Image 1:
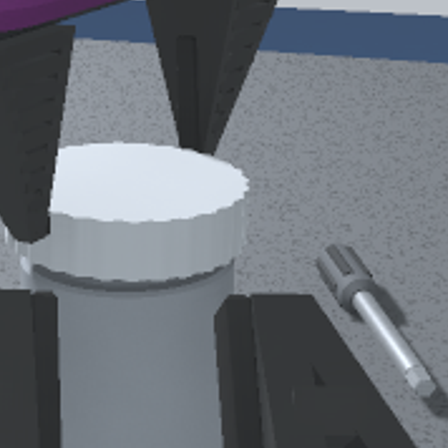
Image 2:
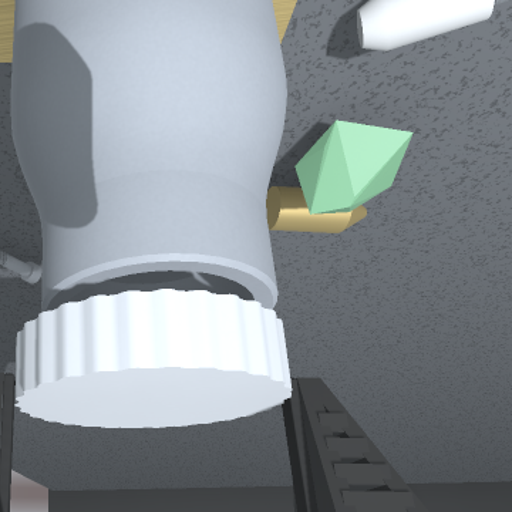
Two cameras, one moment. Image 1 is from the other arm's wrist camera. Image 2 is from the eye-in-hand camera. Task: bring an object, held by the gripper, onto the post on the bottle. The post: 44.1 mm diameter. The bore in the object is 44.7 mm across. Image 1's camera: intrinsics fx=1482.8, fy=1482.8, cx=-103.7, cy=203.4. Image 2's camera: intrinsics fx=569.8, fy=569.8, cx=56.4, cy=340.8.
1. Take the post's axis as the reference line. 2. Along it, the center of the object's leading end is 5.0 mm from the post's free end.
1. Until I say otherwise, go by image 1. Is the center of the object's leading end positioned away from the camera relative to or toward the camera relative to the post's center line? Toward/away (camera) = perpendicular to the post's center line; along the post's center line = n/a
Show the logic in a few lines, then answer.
Image 1: leading end at (124, 234), post at (126, 253)
Image 2: leading end at (145, 341), post at (156, 315)
Let g be the gap along the axis, d the offset away from image 1's camera, and s the offset to the right in image 1
s ≈ -0.4 mm
In image 1 it looks 3.8 mm out along the axis: 0.93 g + 0.36 d = 3.8
In image 2 it looks -2.4 mm across the axis (right is positive): 0.9 d + 0.43 s = -2.4
Solving: g = 5.0 mm, d = -2.5 mm
Answer: Toward
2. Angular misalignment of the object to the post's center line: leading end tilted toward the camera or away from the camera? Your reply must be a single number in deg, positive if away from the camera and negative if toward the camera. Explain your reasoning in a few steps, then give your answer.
If it were straight, the object would be seen about 70° from end-on
It's seen about 69° from end-on
Its tail end leans 70 - 69 = 1° toward the camera, so its leading end points away from the camera
Answer: +1
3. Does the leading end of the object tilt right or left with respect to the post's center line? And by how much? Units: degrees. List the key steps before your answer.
Leading end at (124, 234)
10 mm back along its center line: (125, 189)
If it were straight, that would be at (123, 188)
The difference has a component of 1.9 px right
At about 4.96 px/mm, that's 1.9 / 4.96 = 0.4 mm
Its tail end leans asin(0.4 / 10) = 2° that way, so its leading end points left
Answer: 2 degrees left
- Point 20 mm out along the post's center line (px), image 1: (125, 161)
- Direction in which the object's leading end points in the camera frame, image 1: [0.03, 0.94, 0.34]
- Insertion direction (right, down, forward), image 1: [0.06, 0.94, 0.32]
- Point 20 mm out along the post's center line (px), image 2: (162, 417)
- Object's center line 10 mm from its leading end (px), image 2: (148, 393)
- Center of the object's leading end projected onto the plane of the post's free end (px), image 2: (143, 317)
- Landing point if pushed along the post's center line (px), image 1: (124, 257)
